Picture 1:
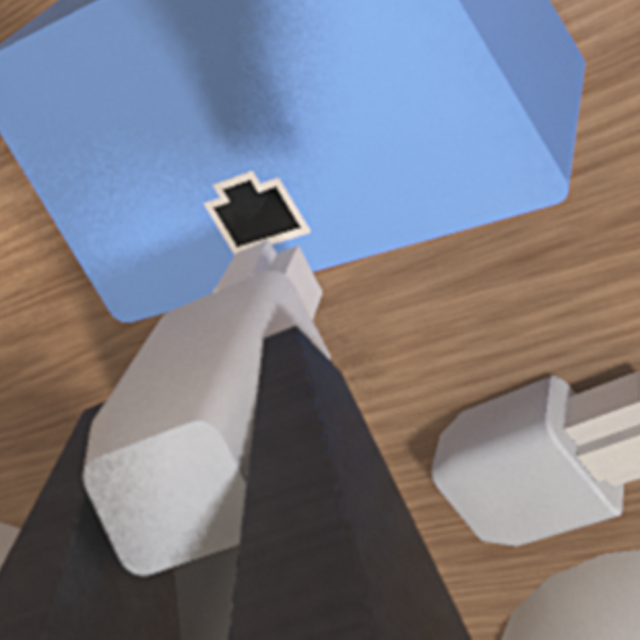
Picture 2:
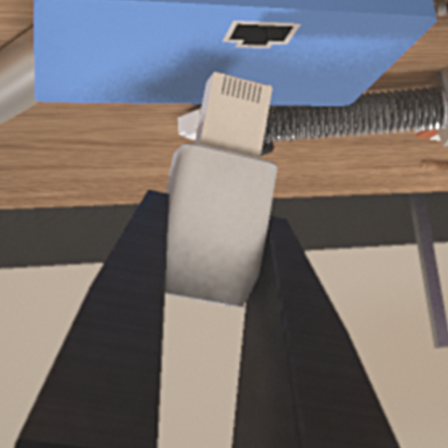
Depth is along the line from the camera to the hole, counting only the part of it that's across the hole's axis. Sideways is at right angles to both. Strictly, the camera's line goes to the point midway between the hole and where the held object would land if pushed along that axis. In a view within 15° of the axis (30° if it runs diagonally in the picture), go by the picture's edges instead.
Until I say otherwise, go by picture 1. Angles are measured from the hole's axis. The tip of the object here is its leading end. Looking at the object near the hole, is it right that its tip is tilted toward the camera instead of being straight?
No
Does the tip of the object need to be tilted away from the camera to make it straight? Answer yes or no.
no
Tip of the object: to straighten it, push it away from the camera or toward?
Toward
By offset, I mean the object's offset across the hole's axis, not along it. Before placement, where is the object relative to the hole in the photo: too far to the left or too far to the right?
It's too far to the right.
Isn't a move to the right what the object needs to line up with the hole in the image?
No
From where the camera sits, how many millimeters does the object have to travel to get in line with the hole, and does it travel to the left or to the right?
6.3 mm, to the left
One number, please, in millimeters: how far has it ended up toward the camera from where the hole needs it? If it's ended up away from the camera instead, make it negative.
+3.8 mm
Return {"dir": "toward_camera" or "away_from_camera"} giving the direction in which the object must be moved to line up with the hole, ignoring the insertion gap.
{"dir": "away_from_camera"}
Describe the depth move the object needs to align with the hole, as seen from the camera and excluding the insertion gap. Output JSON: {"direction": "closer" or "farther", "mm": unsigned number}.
{"direction": "farther", "mm": 3.8}
